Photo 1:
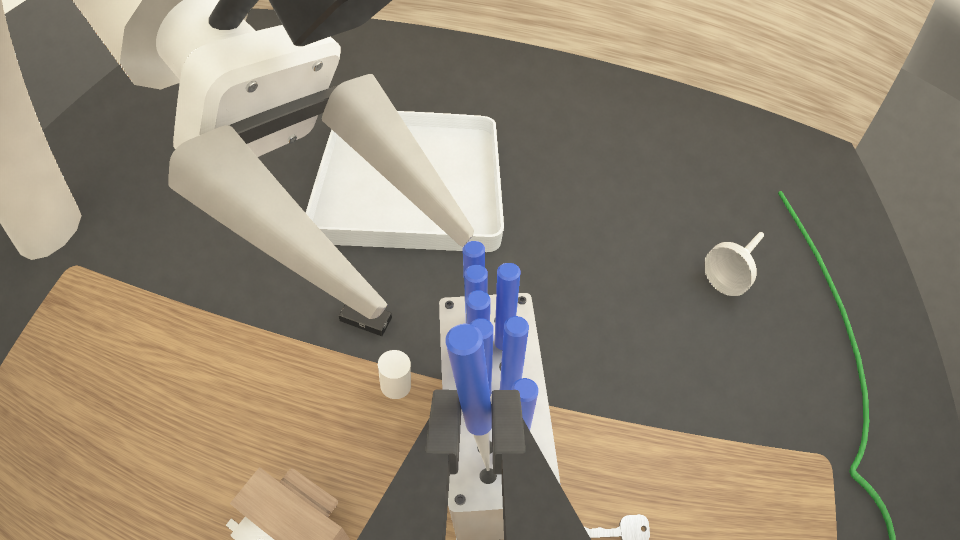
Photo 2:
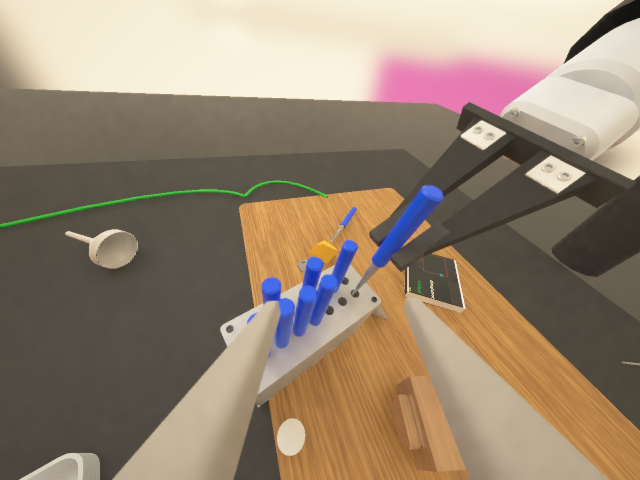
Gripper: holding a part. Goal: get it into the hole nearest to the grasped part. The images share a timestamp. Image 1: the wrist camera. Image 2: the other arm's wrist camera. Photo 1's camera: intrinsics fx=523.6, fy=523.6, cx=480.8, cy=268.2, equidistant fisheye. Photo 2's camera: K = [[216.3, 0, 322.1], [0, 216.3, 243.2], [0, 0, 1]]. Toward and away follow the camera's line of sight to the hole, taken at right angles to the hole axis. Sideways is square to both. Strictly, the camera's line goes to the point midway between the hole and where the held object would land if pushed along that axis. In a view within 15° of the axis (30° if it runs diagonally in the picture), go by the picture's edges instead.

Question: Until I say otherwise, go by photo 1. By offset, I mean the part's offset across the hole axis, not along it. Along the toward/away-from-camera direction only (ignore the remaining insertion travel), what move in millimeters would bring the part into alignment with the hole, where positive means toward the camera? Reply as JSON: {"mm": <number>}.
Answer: {"mm": 3}
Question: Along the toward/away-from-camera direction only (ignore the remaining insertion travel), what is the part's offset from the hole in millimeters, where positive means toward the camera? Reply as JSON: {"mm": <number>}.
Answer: {"mm": -3}
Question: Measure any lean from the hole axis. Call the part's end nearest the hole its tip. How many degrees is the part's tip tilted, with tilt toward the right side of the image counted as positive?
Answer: 4°
